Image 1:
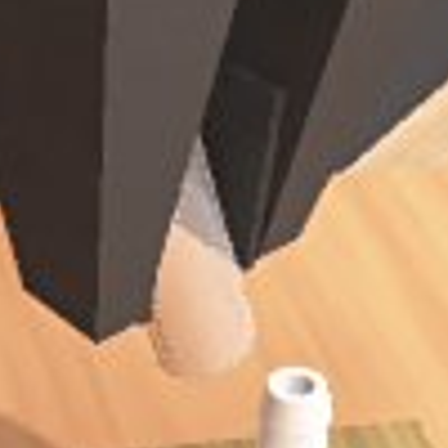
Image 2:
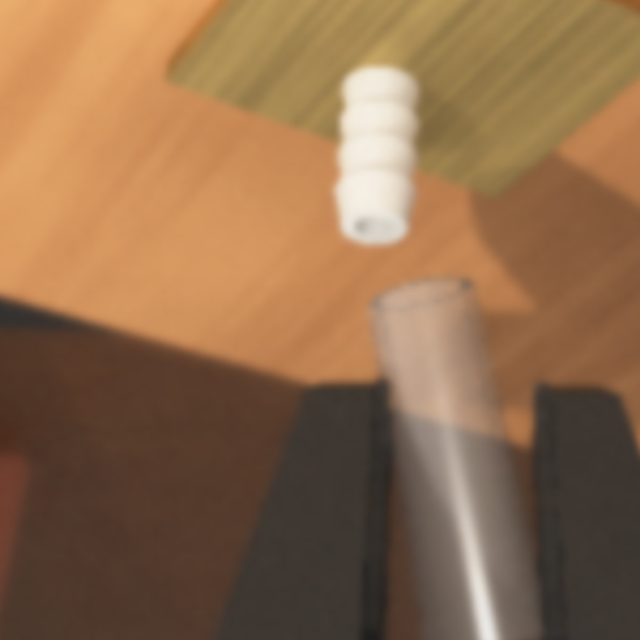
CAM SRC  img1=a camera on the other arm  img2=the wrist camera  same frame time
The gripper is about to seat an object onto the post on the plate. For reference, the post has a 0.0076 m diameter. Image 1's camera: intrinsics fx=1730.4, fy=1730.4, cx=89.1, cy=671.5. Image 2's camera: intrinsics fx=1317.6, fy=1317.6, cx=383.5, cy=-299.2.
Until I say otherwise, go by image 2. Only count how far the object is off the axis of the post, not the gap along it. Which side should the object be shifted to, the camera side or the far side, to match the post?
The camera side, 9 mm.

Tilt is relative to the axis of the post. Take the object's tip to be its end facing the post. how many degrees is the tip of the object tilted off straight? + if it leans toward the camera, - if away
+12.7°

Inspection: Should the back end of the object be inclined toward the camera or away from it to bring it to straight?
The back end should be inclined 12.7° toward the camera.

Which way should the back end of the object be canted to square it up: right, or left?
It should be canted left.

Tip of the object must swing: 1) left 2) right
2

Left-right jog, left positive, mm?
5 mm

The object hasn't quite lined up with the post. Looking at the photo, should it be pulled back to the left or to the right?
It should be pulled back to the left.
